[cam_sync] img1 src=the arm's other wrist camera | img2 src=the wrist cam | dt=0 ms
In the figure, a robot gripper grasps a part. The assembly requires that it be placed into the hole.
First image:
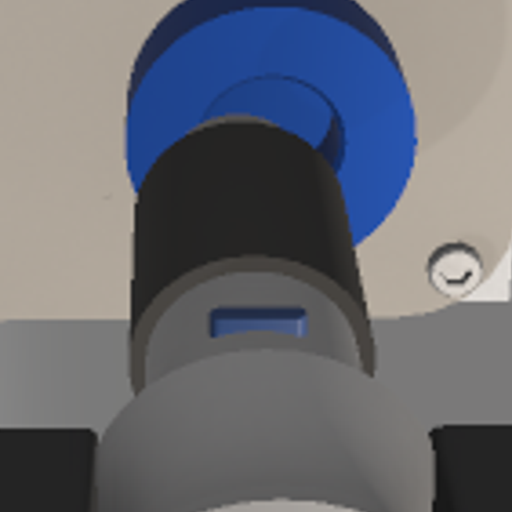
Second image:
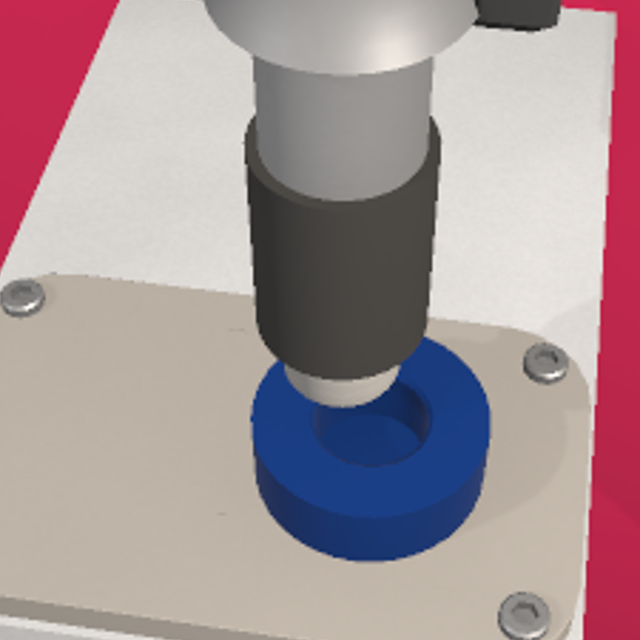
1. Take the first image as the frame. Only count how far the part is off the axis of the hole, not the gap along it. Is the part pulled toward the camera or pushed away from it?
pulled
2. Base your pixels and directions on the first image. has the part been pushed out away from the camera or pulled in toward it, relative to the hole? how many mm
pulled in toward the camera, 1 mm
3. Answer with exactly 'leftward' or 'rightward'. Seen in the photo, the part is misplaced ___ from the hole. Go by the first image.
leftward
